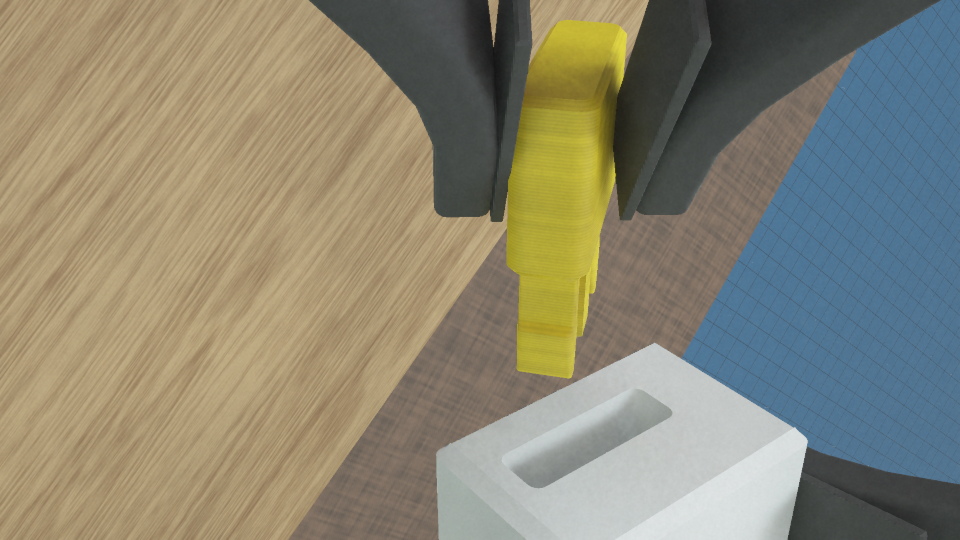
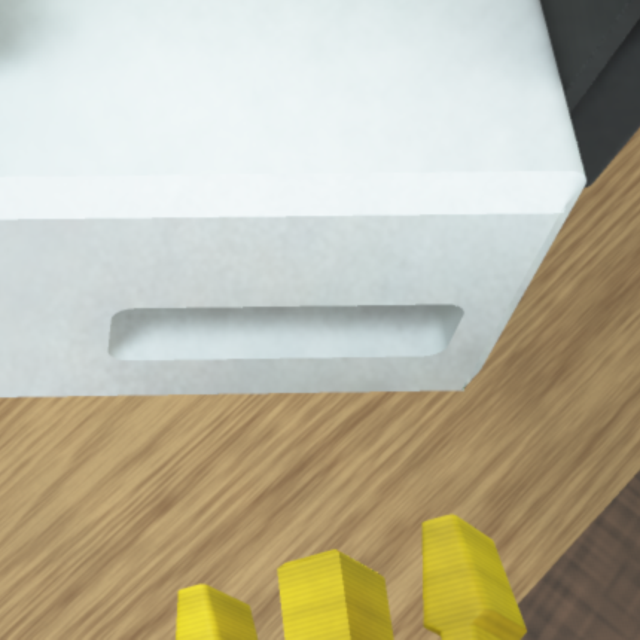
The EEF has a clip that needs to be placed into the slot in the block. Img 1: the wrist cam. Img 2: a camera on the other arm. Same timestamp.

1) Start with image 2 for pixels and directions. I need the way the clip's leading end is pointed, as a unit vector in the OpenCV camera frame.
[-0.03, -0.84, 0.54]

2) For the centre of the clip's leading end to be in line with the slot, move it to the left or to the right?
Left

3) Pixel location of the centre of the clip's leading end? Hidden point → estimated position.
(330, 567)

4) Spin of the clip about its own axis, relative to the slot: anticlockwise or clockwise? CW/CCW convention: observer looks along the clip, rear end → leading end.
Anticlockwise

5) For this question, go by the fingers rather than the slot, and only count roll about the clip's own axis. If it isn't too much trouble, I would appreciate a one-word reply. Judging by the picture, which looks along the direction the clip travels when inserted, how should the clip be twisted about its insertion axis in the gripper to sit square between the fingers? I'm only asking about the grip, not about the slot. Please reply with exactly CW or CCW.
CCW

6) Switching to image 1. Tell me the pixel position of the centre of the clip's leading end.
(558, 324)

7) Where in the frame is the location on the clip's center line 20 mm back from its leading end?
(565, 203)

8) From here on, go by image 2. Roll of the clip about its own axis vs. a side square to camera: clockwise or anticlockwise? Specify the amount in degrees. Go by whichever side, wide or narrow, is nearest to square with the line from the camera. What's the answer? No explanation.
27° anticlockwise

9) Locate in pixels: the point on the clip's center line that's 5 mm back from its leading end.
(338, 628)

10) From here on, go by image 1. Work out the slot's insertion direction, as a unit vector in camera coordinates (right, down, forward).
[0.00, 0.86, 0.50]

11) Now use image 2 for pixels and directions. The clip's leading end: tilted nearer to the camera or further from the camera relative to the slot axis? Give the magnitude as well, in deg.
1° further

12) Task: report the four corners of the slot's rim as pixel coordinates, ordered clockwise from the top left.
(112, 308), (469, 304), (442, 356), (106, 360)

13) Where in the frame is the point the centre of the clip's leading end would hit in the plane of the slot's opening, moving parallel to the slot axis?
(304, 361)

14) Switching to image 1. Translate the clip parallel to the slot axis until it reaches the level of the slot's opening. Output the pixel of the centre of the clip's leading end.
(554, 424)

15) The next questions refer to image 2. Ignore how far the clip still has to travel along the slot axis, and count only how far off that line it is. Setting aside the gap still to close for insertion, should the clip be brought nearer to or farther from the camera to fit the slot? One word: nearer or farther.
nearer

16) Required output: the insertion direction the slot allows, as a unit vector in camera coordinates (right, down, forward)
[-0.03, -0.85, 0.53]

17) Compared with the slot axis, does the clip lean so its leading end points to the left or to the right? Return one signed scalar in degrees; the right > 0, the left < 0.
0

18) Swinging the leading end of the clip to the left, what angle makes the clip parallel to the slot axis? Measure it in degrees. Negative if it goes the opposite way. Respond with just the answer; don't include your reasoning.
0

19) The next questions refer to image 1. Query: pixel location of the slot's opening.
(589, 435)

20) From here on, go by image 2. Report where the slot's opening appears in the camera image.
(283, 333)
